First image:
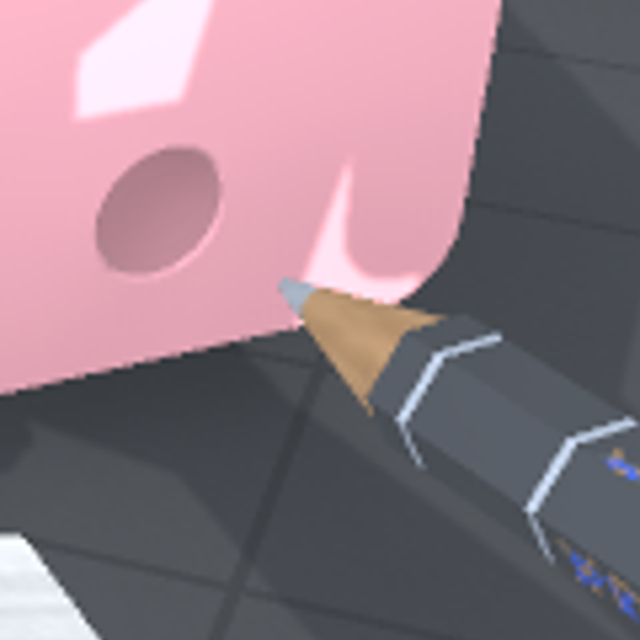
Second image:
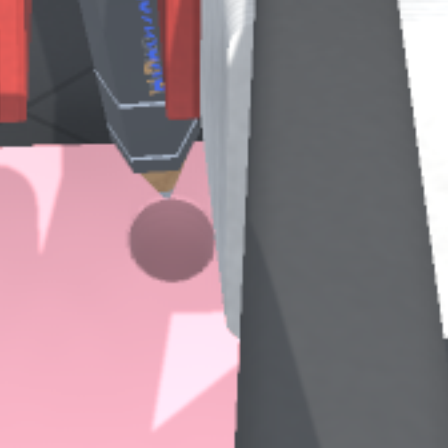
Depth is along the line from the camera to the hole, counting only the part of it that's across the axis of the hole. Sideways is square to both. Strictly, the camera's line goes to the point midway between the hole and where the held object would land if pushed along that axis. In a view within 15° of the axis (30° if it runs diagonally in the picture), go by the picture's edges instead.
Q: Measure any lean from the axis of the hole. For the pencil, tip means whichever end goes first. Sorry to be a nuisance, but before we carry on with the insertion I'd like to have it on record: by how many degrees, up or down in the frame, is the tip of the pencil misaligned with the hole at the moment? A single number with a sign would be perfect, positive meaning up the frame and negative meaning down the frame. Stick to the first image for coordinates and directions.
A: -4°
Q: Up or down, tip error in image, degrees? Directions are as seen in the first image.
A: Down 4°
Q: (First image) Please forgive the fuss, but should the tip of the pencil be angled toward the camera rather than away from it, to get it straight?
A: No
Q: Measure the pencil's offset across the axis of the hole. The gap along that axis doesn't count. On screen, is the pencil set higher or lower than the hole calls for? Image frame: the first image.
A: higher
